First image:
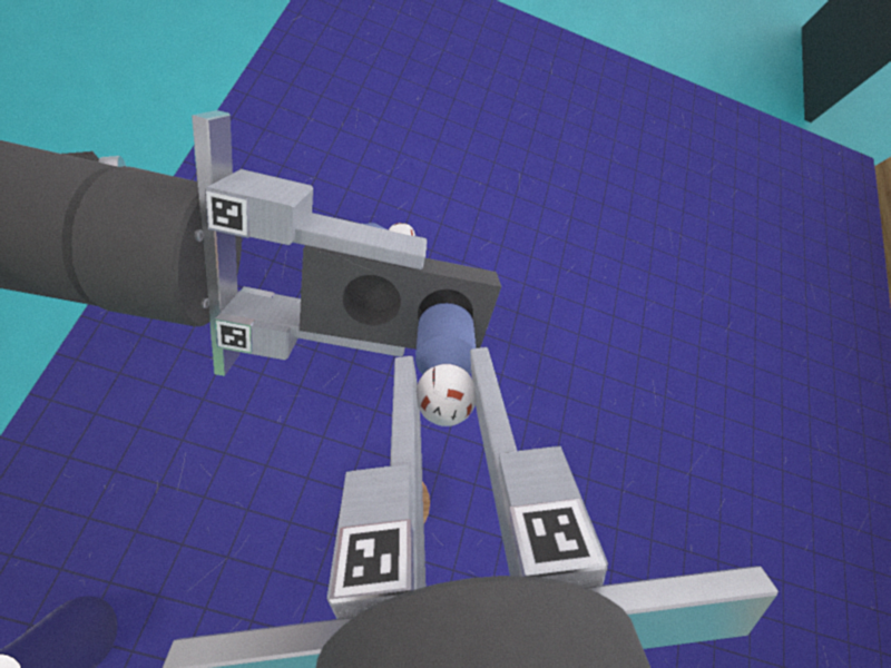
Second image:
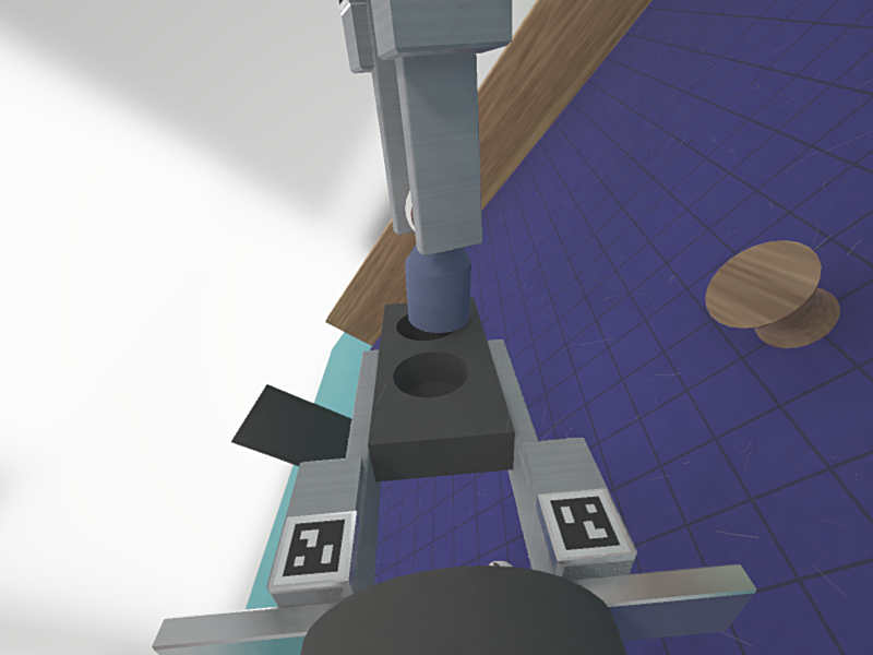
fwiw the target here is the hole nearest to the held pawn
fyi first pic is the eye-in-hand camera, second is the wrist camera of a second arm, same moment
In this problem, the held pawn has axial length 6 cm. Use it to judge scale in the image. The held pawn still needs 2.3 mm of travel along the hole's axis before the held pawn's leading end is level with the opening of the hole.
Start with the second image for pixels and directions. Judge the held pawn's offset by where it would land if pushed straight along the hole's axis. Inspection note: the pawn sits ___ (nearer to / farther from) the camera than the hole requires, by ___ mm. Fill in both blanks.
Farther from, 1.4 mm
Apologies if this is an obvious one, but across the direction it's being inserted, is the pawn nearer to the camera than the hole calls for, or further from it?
further
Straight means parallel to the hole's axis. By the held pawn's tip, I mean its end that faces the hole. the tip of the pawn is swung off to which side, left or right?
left
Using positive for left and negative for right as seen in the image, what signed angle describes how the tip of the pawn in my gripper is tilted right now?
3°
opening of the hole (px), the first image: (445, 314)
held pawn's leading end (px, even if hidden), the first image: (445, 326)
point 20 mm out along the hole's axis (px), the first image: (448, 337)
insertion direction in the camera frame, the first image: [-0.05, -0.55, 0.83]
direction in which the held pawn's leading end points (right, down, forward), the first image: [0.00, -0.58, 0.81]
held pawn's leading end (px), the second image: (439, 317)
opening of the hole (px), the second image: (427, 324)
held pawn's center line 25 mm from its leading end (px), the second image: (438, 264)
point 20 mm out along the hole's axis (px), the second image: (423, 282)
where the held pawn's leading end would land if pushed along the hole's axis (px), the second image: (439, 321)
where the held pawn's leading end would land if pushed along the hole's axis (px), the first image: (445, 323)
